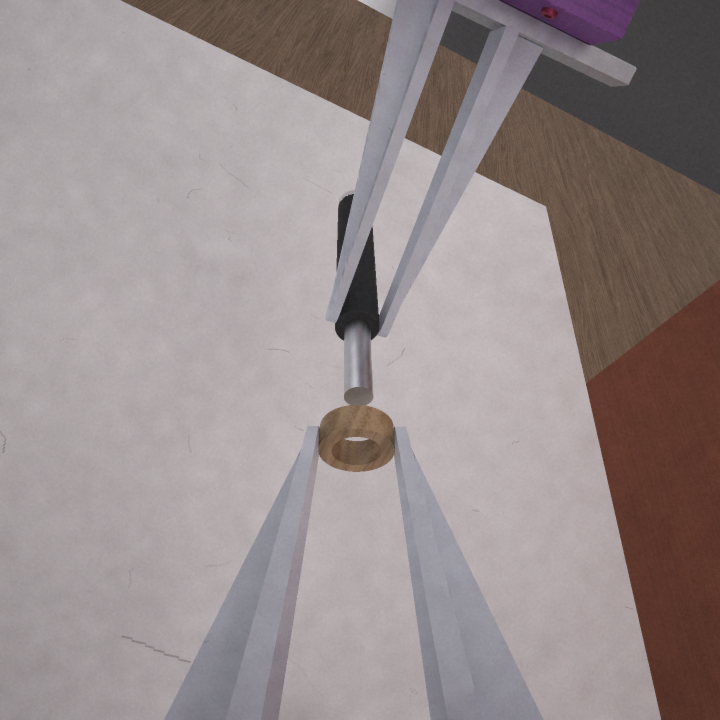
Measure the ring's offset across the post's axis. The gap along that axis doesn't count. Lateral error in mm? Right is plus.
-0.9 mm
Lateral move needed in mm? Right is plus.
0.9 mm
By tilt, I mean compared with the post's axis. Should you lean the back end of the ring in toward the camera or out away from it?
toward
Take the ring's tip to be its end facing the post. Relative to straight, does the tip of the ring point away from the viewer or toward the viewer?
toward
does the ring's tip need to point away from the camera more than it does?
yes
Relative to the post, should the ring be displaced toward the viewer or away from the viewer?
Toward the viewer
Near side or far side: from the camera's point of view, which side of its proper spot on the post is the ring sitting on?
Far side
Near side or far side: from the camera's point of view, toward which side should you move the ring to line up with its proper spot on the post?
Near side
